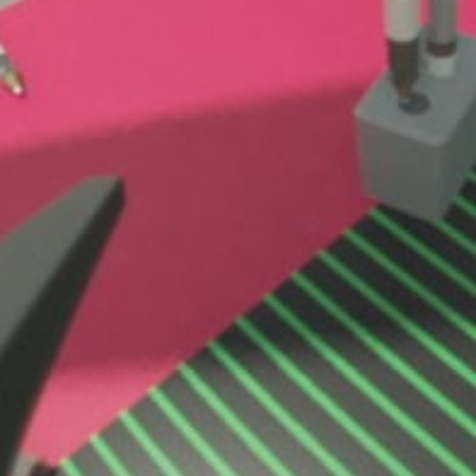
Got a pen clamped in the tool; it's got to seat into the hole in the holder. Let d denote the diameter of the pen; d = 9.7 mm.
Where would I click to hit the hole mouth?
[414, 102]

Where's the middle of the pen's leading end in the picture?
[404, 103]

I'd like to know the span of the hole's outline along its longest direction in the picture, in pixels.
33 px

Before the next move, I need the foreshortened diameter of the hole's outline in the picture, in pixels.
23 px

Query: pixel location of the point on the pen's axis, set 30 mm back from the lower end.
[402, 28]

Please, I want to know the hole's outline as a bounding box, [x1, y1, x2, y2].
[398, 91, 431, 114]

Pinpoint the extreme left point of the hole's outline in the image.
[398, 102]

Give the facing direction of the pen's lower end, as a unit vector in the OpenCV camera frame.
[0.06, 0.63, 0.77]

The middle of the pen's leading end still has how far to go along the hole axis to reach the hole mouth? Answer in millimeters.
0.1 mm

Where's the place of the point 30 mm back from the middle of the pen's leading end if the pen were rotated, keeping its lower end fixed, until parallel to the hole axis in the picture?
[402, 28]

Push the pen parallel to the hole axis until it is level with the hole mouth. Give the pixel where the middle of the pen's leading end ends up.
[404, 104]

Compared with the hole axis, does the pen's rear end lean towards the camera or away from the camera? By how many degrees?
0°

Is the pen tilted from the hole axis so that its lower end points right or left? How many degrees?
0°
